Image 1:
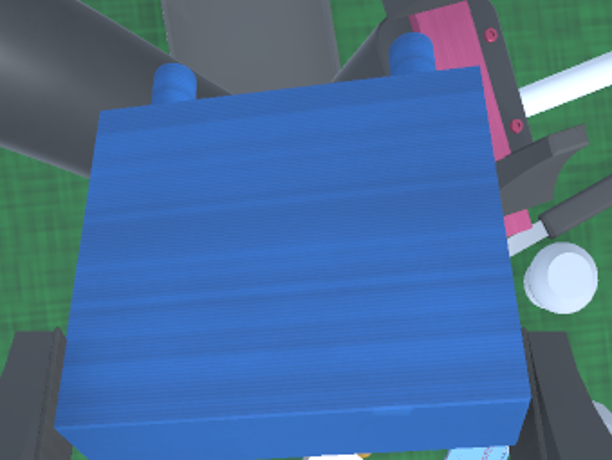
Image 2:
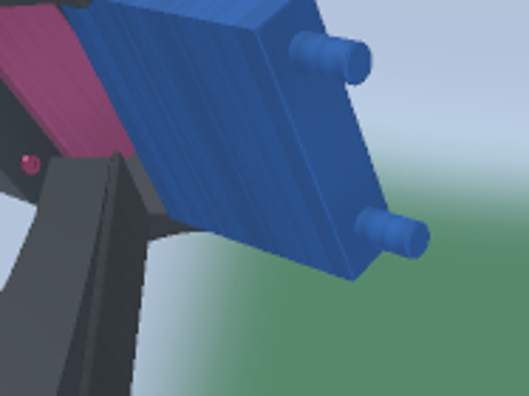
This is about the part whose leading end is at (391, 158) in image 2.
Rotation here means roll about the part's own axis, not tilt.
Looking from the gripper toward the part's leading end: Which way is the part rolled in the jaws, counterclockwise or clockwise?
Counterclockwise
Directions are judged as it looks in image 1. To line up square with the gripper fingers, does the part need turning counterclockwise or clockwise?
Clockwise
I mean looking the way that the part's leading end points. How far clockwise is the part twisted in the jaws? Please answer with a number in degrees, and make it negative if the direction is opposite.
-9
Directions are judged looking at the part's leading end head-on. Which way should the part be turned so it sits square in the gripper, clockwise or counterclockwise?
Counterclockwise
